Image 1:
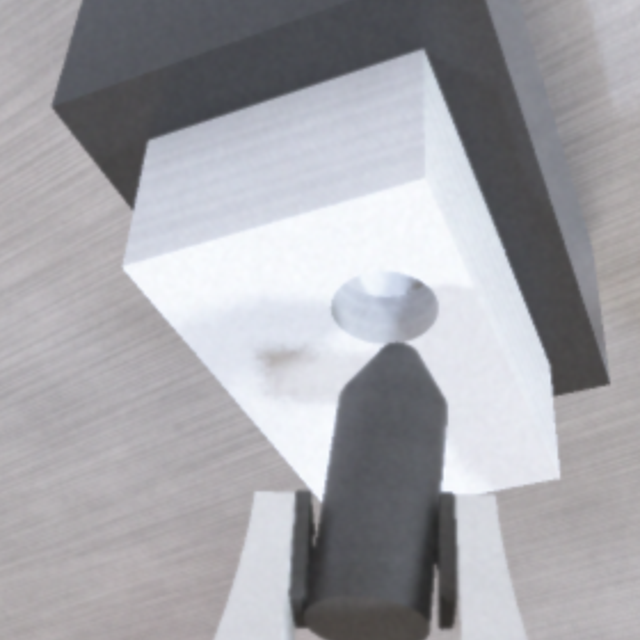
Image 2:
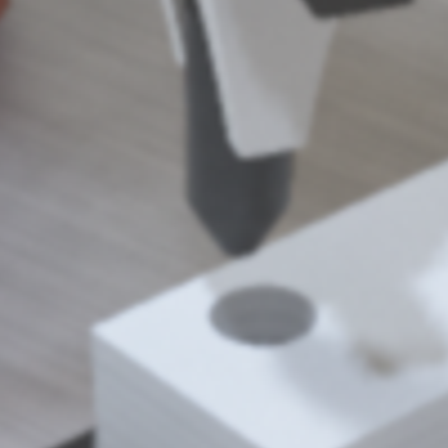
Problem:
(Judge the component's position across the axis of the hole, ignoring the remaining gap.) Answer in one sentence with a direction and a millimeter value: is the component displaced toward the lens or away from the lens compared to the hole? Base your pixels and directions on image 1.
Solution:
It is displaced 3.1 mm toward the lens.

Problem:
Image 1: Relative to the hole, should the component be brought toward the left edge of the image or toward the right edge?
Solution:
It should be brought toward the left edge.

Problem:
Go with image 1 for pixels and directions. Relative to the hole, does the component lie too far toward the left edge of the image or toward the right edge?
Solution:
It lies too far toward the right edge.

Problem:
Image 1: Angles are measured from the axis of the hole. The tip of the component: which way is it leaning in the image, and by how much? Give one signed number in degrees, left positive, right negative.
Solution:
-5°

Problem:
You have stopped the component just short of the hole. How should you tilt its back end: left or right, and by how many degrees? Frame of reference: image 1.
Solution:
Right, 5°

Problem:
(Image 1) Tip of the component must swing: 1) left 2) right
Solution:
1
